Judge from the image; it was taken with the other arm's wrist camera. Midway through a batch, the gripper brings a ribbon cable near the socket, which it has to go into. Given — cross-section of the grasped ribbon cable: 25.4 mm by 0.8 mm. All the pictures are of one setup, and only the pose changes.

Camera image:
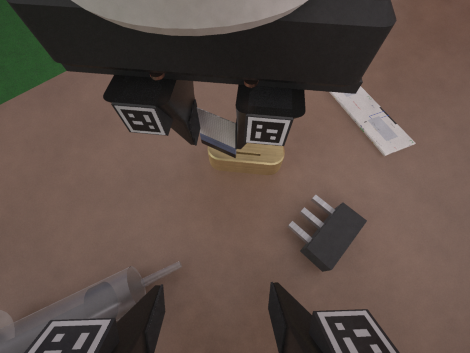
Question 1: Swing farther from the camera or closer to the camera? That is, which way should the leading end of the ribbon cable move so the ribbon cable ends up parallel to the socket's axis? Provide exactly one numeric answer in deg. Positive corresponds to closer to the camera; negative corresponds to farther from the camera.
-2

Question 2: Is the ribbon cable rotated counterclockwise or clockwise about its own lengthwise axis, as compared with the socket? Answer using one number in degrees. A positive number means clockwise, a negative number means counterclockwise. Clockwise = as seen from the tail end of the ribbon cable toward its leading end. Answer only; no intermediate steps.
22

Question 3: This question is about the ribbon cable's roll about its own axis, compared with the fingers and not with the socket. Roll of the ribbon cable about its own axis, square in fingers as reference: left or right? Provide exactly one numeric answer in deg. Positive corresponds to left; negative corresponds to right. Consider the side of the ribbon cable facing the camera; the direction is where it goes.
22

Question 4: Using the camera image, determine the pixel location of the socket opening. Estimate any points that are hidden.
(240, 152)

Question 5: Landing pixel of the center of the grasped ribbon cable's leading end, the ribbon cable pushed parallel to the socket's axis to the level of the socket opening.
(218, 152)

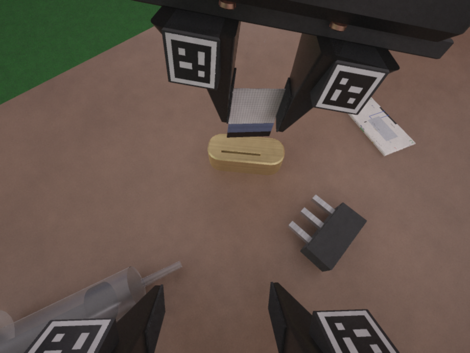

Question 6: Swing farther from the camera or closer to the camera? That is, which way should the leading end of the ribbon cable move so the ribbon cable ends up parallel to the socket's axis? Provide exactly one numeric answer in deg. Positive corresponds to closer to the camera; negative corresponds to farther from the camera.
-8

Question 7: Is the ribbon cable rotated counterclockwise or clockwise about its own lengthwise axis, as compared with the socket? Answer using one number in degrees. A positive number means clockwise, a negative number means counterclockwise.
-16

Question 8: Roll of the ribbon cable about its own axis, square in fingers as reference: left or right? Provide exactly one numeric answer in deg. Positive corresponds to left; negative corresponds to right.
-16

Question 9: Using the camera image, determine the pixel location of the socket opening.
(240, 152)

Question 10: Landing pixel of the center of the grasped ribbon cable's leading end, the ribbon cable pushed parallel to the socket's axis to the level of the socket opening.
(246, 155)

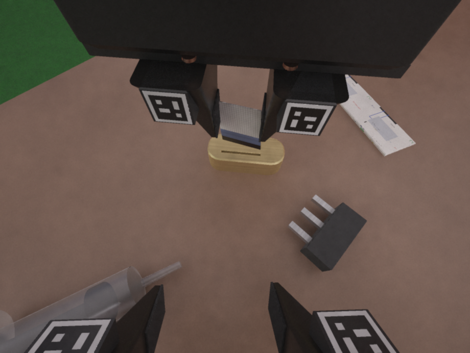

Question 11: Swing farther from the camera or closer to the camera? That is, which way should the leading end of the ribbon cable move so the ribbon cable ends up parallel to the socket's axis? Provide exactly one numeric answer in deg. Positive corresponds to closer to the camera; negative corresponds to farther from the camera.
-3

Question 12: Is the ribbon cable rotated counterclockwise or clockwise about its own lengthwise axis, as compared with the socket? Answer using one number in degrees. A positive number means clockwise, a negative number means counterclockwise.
17

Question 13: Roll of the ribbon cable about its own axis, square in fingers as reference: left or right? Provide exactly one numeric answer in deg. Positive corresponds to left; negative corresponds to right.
17

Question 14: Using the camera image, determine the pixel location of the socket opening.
(240, 152)

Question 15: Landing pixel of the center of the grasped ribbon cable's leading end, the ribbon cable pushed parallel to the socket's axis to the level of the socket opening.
(240, 152)

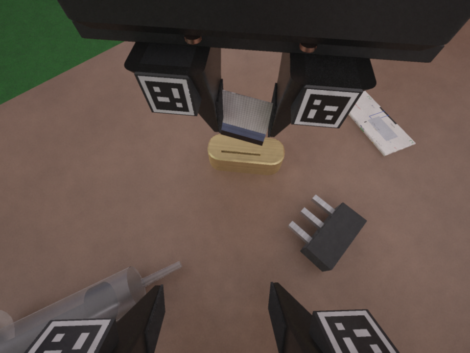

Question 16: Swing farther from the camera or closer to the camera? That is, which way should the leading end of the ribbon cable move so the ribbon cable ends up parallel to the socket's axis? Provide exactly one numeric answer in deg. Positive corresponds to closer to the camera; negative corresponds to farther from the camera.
-3

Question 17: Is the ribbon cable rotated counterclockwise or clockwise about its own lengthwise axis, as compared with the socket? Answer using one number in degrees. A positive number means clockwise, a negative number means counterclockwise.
10

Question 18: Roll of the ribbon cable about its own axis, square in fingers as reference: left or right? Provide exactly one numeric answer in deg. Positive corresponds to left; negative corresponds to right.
10

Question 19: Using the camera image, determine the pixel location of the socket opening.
(240, 152)

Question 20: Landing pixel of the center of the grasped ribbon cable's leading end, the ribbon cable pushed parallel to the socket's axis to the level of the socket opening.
(240, 155)

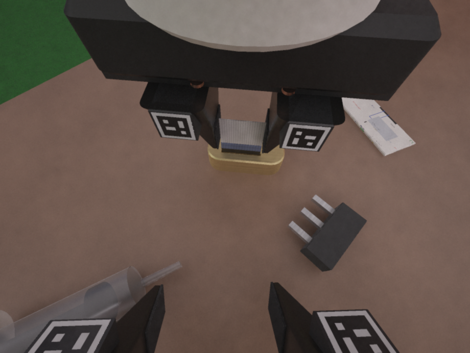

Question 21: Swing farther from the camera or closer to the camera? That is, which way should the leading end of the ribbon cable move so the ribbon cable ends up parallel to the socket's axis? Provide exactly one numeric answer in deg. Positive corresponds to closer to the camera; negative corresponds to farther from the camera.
0

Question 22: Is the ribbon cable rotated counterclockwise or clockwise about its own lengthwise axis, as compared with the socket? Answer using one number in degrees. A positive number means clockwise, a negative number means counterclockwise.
0

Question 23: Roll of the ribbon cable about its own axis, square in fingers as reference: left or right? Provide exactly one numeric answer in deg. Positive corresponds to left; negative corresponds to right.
0

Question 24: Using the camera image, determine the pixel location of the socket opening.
(240, 152)

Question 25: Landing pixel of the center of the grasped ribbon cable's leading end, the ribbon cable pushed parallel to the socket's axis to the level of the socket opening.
(240, 152)

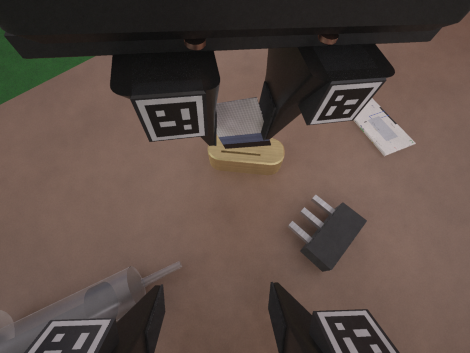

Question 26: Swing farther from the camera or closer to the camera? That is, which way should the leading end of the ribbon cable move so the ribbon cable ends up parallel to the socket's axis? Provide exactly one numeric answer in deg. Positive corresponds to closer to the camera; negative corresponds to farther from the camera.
-2

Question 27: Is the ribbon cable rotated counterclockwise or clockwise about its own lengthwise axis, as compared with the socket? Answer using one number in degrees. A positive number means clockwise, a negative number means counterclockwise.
3

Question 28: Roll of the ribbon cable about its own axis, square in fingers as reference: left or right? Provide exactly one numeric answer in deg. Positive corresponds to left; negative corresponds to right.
22

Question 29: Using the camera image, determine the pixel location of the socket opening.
(240, 152)

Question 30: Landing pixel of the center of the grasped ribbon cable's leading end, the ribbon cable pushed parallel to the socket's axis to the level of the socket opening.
(245, 169)

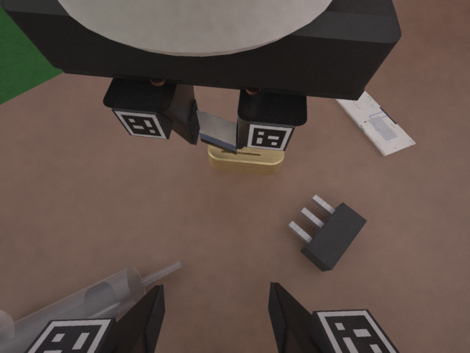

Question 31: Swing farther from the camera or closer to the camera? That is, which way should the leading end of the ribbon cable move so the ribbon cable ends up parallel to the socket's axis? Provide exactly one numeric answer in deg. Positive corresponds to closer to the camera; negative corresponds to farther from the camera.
3

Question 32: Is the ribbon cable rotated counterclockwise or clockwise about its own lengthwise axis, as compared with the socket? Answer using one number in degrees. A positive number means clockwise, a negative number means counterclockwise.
17

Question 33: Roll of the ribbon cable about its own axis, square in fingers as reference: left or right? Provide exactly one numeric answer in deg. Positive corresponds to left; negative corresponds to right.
17

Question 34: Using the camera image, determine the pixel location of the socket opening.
(240, 152)

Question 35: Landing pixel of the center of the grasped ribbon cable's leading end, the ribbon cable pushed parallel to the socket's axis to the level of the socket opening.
(219, 150)

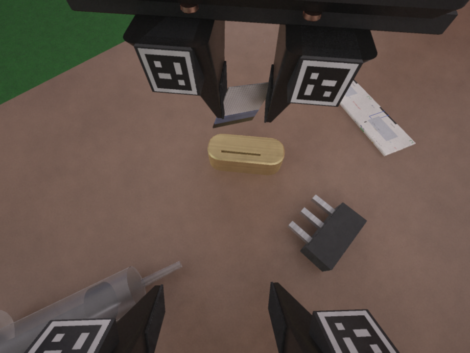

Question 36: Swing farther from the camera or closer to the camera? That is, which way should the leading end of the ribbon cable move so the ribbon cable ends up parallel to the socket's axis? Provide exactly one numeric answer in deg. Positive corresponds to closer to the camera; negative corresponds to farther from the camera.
6

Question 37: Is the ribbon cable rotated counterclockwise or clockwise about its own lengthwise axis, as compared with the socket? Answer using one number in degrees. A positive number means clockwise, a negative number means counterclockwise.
-31

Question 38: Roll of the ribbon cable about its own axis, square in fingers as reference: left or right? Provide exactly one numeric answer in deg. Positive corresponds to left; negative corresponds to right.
-31

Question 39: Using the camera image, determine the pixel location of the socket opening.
(240, 152)

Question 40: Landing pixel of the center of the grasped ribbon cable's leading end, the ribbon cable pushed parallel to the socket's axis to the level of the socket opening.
(233, 148)
